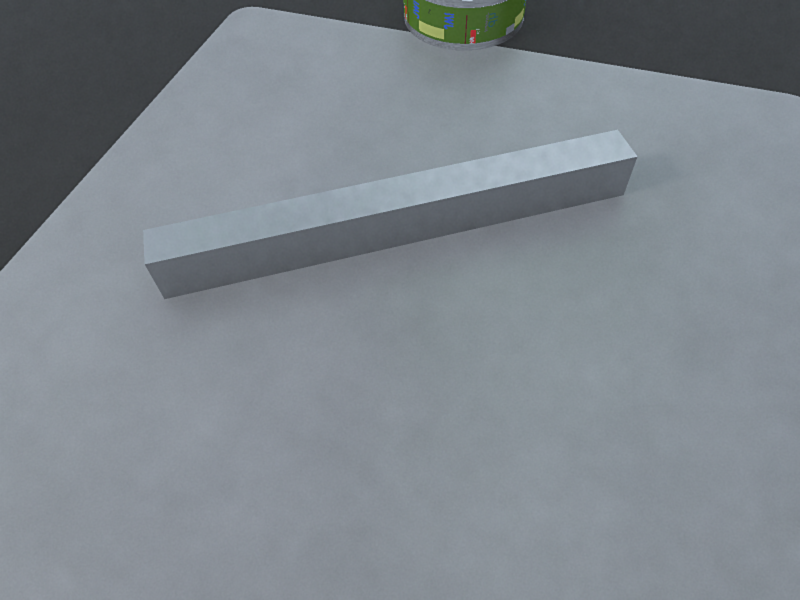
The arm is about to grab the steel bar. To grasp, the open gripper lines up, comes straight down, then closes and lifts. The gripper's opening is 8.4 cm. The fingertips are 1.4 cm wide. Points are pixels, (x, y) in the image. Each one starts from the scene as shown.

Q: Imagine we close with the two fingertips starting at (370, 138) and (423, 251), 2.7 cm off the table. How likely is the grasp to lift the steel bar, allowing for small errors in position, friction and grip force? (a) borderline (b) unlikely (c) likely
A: a

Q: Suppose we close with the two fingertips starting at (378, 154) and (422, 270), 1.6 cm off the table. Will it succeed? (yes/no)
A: yes

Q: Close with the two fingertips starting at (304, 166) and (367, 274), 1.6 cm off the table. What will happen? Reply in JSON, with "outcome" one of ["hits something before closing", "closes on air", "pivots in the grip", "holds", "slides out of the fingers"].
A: {"outcome": "pivots in the grip"}

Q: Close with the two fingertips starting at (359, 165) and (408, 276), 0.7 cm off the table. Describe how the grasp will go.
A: It's held firmly, and lifts cleanly.

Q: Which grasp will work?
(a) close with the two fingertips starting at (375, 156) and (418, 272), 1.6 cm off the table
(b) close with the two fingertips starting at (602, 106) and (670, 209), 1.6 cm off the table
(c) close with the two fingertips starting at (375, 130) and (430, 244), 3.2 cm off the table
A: (a)

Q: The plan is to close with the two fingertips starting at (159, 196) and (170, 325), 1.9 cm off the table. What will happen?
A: It swings in the fingers, since they grip too far from its center of mass.

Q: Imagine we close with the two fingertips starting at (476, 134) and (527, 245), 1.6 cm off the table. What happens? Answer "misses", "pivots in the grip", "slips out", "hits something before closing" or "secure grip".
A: pivots in the grip
